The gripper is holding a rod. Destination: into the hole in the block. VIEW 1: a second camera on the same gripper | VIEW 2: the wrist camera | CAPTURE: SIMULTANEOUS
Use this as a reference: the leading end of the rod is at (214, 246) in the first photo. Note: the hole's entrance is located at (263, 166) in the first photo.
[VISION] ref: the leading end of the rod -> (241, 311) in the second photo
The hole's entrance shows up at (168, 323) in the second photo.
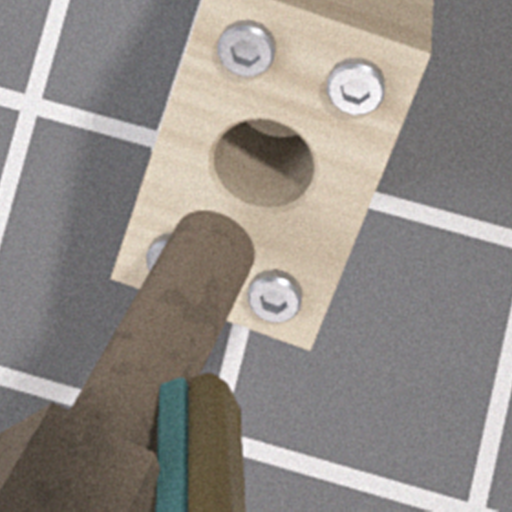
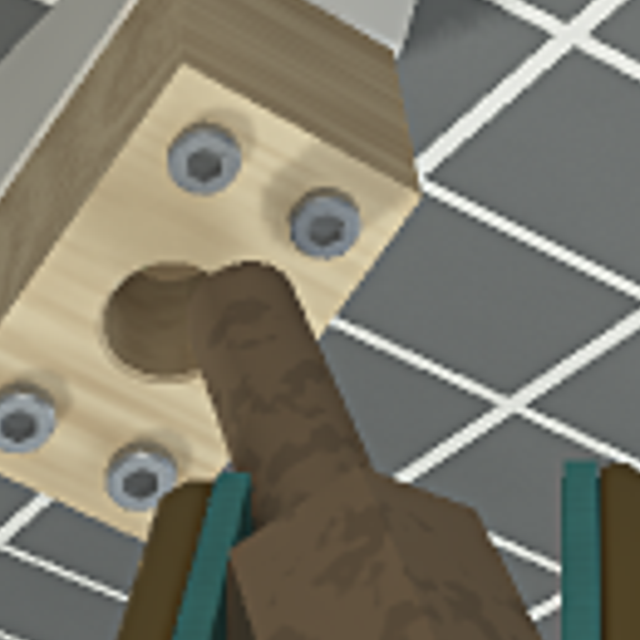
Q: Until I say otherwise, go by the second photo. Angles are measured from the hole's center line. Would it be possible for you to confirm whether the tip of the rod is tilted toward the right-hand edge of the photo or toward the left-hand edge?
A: It is tilted toward the left-hand edge.

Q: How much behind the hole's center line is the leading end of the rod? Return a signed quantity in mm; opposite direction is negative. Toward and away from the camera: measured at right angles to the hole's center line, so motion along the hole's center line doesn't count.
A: -4.5

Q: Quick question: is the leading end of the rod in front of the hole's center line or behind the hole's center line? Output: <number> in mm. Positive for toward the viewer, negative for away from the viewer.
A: 4.5

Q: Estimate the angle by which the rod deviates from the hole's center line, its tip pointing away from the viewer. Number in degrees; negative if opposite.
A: 1

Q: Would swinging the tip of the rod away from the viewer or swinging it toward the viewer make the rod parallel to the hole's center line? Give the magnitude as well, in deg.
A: toward, 1 deg
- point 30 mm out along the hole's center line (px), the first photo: (217, 366)
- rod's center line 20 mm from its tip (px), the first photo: (138, 388)
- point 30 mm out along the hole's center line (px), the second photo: (160, 594)
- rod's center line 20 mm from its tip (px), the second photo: (304, 474)
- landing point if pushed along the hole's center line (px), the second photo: (240, 269)
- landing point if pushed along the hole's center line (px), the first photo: (223, 212)

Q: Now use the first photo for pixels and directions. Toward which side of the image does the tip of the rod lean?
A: Right

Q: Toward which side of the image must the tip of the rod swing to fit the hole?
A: Left

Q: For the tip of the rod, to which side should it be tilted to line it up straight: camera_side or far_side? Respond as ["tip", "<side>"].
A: ["tip", "far_side"]

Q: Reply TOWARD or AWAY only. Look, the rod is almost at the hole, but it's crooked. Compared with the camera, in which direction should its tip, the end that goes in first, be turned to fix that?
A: AWAY
